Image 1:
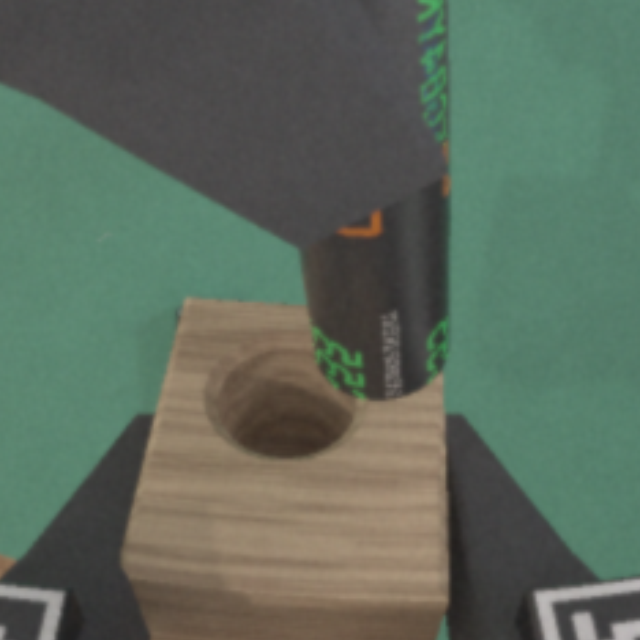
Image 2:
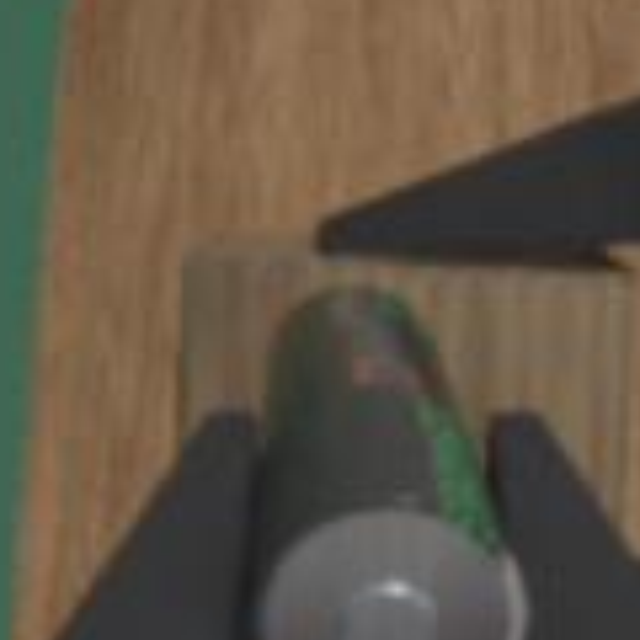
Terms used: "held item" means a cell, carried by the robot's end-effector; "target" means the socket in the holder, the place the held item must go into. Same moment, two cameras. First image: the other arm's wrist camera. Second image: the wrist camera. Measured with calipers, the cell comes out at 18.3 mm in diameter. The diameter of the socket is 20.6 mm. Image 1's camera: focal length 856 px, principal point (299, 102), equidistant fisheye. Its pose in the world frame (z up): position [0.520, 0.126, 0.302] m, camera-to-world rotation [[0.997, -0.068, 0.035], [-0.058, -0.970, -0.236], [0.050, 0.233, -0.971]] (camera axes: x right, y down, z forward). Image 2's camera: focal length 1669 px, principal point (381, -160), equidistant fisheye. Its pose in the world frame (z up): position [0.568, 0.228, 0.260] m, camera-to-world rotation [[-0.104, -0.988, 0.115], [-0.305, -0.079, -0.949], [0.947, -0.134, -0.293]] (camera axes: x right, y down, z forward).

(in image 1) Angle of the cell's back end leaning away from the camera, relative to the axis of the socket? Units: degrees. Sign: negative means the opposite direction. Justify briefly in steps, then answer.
Tip at (381, 348)
20 mm back along its center line: (374, 242)
If it were straight, that would be at (390, 238)
The difference has a component of 4.1 px toward the camera
At about 5.55 px/mm, that's 4.1 / 5.55 = 0.7 mm
Its back end leans asin(0.7 / 20) = 2° that way, so its tip points away from the camera
So: -2
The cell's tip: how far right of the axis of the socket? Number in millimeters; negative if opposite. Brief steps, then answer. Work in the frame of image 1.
Tip at (381, 348), socket at (286, 393)
Gap along the axis ≈ 11.2 mm
Pushed straight in, it lands at (377, 398)
Its miss has a component of 91.1 px right
Scale that way ≈ 6.91 px/mm
Offset = 91.1 / 6.91 = 13.2 mm
So: 13.2
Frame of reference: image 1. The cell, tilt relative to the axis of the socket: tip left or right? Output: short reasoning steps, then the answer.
Tip at (381, 348)
20 mm back along its center line: (374, 242)
If it were straight, that would be at (390, 238)
The difference has a component of 16.3 px left
At about 8.32 px/mm, that's 16.3 / 8.32 = 2.0 mm
Its back end leans asin(2.0 / 20) = 6° that way, so its tip points right
So: right
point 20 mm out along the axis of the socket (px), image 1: (283, 298)
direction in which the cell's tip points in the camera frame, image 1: [0.11, 0.82, 0.56]
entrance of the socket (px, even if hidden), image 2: (347, 466)
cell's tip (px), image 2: (352, 368)
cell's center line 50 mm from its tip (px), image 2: (376, 543)
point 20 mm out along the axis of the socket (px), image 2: (346, 511)
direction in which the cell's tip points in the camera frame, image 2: [-0.05, 0.05, 1.00]
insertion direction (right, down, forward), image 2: [-0.02, 0.14, 0.99]
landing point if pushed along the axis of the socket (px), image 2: (353, 351)
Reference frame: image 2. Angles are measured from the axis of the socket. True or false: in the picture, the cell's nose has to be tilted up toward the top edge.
False
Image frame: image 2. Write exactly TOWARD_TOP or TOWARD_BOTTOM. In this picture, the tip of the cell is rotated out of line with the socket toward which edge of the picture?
TOWARD_TOP
